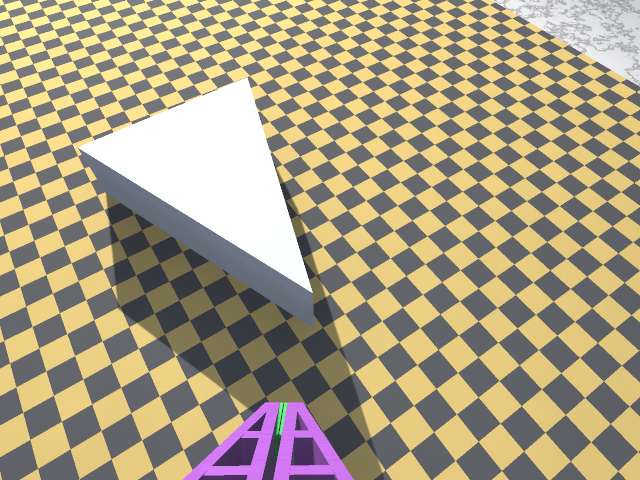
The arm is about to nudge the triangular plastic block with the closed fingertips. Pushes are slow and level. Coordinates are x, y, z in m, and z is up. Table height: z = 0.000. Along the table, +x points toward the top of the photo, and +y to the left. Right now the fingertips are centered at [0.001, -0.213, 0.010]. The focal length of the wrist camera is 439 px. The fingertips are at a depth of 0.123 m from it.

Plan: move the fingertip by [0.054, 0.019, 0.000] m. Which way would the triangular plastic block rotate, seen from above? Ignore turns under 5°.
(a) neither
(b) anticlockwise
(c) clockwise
b
